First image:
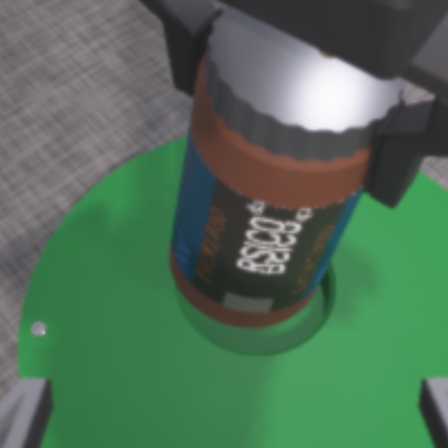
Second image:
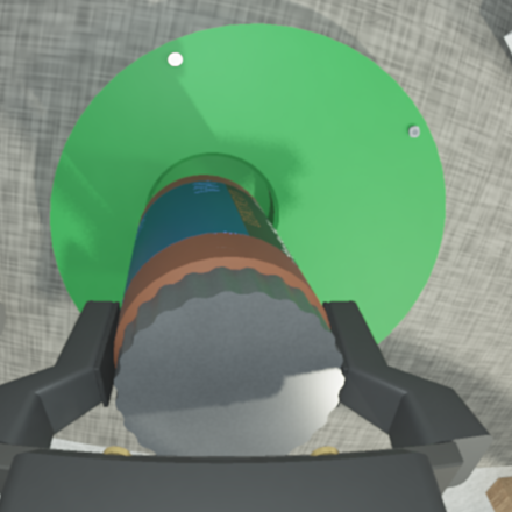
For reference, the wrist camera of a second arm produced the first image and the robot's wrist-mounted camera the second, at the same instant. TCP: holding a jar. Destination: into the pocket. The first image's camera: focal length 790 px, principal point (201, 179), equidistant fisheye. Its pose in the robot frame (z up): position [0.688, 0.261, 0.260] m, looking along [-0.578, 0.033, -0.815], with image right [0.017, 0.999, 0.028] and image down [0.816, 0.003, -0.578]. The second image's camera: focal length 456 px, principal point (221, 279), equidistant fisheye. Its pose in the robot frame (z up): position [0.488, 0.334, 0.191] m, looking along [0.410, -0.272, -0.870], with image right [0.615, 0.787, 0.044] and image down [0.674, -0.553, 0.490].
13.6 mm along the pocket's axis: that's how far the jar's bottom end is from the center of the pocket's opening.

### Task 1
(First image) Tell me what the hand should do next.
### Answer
Swing the jar's rear end 4.8° to the left and 2.4° toward the viewer, pivoting on its leading end. Shift the jar 5.3 mm to the right. Then guide it straight in.
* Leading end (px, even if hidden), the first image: (244, 262)
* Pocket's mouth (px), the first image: (256, 281)
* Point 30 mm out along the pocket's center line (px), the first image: (263, 239)
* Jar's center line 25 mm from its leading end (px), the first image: (256, 223)
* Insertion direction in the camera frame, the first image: [-0.03, 0.58, 0.82]
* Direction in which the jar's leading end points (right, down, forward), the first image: [-0.12, 0.60, 0.79]
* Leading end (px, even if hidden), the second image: (202, 236)
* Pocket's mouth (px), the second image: (212, 218)
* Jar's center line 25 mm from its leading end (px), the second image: (206, 259)
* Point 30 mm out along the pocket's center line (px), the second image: (214, 247)
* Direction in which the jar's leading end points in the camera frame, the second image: [-0.10, -0.42, 0.90]
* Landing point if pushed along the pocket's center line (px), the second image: (202, 224)
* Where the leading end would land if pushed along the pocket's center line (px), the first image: (241, 279)
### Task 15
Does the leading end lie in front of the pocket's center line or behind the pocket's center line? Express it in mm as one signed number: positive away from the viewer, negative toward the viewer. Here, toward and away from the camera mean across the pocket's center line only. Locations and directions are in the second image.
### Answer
2.7
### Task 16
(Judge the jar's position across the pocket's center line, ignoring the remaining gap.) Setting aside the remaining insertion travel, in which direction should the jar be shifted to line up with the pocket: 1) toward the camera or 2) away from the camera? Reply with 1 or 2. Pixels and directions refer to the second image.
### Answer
1
